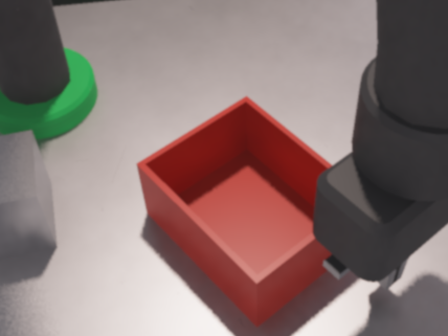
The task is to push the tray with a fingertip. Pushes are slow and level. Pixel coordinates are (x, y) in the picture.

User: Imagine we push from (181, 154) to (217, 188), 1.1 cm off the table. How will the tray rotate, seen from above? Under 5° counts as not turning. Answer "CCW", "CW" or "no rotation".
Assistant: no rotation
